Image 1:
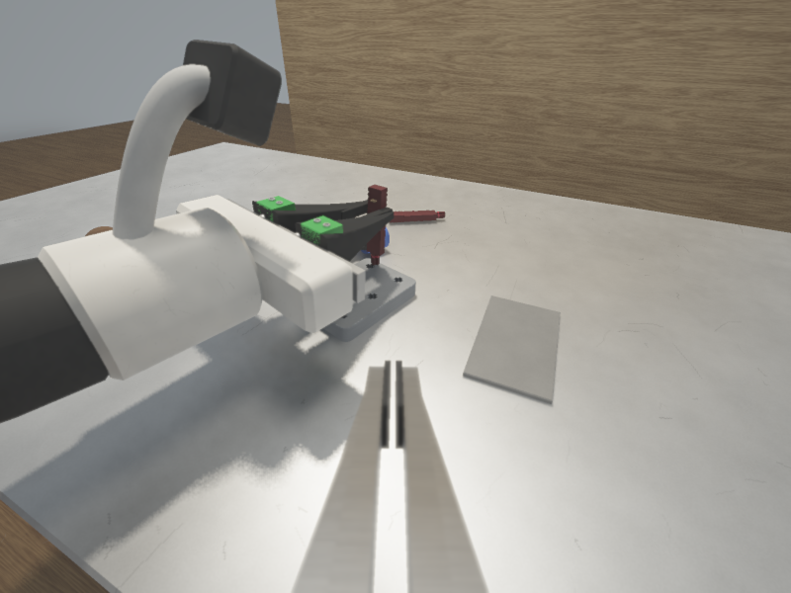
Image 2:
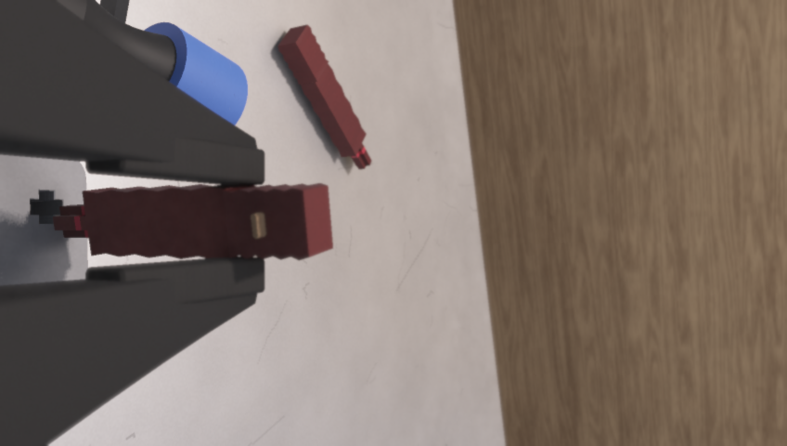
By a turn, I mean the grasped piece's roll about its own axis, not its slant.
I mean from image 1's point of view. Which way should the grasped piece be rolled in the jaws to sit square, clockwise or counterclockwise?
clockwise

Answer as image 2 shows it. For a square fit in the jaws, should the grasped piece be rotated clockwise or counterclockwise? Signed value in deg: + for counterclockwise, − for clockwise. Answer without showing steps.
-9.0

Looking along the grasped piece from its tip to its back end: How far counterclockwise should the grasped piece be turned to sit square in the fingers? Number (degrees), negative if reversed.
9.0

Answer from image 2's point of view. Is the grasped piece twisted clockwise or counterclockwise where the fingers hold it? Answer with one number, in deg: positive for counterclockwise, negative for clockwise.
9.0
